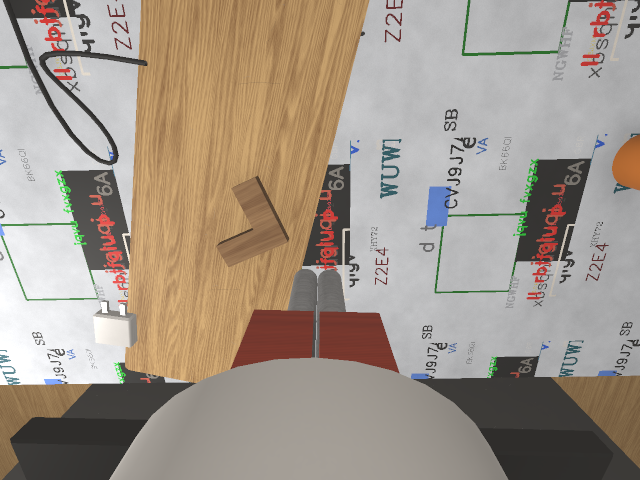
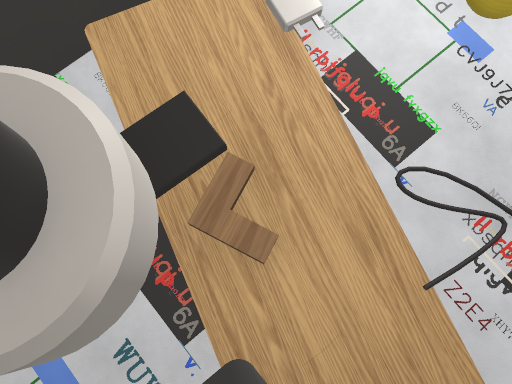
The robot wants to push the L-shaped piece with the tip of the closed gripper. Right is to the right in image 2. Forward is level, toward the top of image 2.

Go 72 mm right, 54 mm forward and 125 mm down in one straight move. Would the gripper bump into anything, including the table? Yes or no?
No
